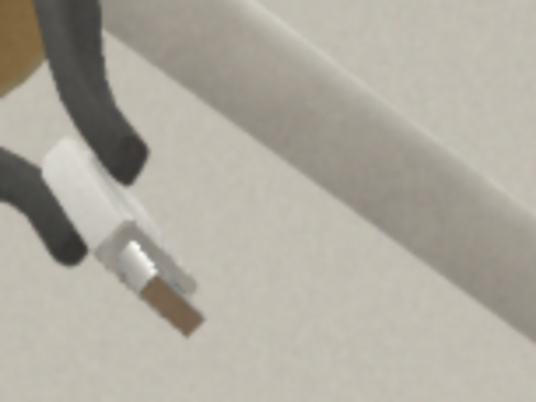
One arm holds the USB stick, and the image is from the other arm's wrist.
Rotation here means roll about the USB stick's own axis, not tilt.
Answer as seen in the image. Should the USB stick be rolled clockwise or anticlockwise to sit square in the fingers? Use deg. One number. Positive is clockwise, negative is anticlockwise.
-12

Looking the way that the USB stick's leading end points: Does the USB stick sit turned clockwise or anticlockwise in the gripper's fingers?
anticlockwise
